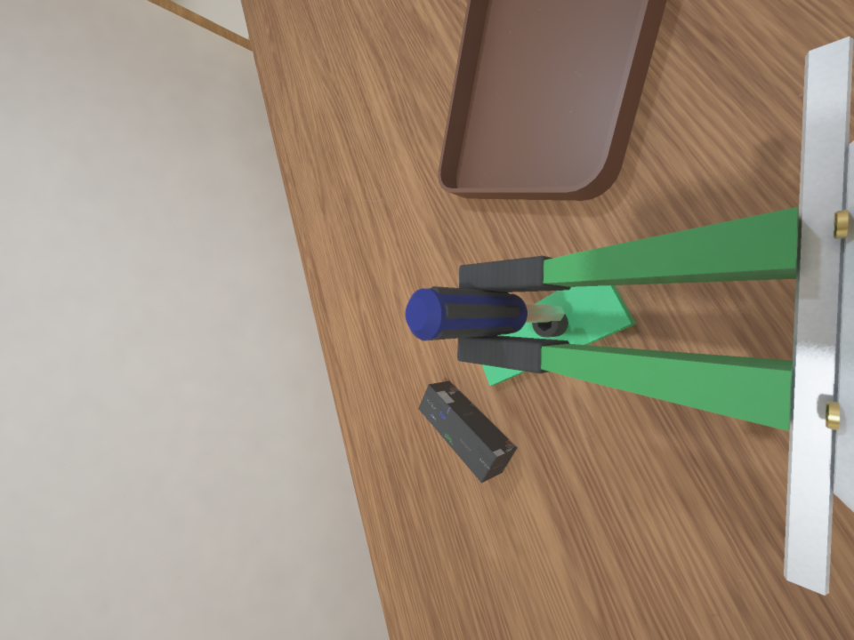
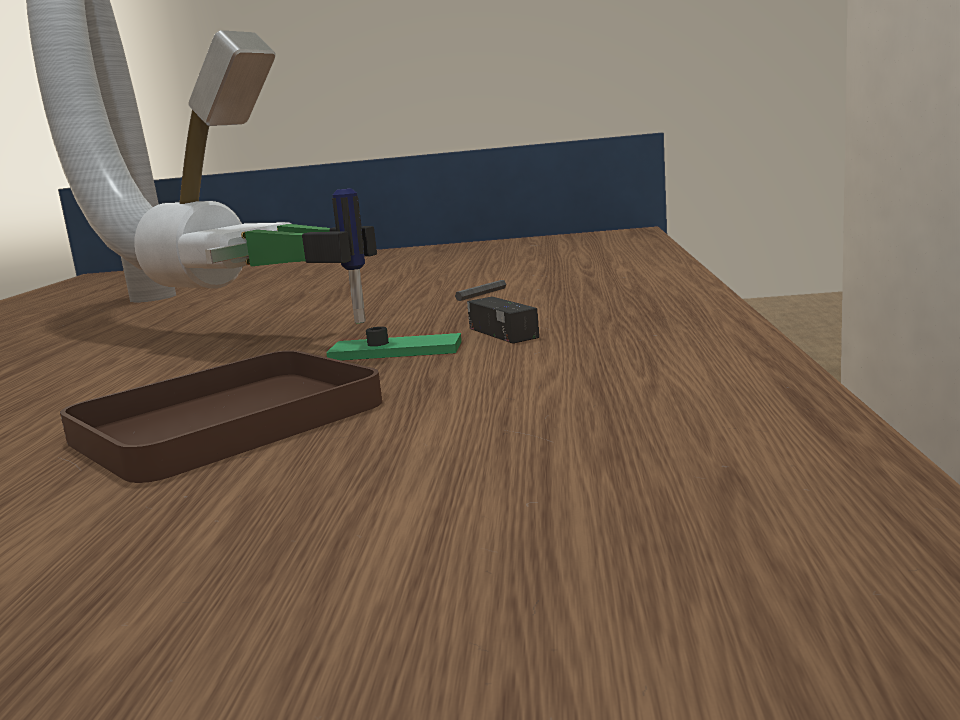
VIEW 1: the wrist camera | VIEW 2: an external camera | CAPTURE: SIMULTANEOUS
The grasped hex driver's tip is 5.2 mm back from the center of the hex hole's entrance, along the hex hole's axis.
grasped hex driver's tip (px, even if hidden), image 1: [557, 313]
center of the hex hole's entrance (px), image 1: [544, 322]
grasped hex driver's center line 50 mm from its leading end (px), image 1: [494, 313]
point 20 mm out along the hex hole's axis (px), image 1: [522, 323]
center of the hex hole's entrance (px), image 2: [376, 328]
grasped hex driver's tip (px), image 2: [360, 322]
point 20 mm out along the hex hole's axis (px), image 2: [372, 300]
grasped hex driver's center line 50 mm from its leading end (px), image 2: [351, 249]
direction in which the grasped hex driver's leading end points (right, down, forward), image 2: [0.09, 0.97, 0.24]
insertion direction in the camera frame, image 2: [0.09, 0.96, 0.25]
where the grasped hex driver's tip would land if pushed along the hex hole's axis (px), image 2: [361, 329]
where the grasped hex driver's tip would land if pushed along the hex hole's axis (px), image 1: [562, 313]
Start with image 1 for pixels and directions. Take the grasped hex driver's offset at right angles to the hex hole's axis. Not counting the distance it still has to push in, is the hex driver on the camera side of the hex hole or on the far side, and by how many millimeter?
On the camera side, 9 mm.
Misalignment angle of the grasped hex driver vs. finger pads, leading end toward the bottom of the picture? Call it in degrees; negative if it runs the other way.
-1
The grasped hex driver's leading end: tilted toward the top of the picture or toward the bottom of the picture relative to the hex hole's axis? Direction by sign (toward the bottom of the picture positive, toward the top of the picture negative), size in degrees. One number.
-1
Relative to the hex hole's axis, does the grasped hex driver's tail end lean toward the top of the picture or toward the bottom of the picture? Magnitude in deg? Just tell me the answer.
down, 1°
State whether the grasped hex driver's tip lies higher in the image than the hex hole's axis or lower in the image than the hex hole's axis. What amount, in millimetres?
higher, 5 mm
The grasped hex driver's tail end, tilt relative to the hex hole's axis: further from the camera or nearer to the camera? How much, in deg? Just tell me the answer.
0°
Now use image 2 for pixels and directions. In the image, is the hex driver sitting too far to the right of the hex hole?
No
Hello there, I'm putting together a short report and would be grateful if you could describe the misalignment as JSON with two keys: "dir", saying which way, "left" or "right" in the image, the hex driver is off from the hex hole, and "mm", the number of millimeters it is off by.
{"dir": "left", "mm": 10}
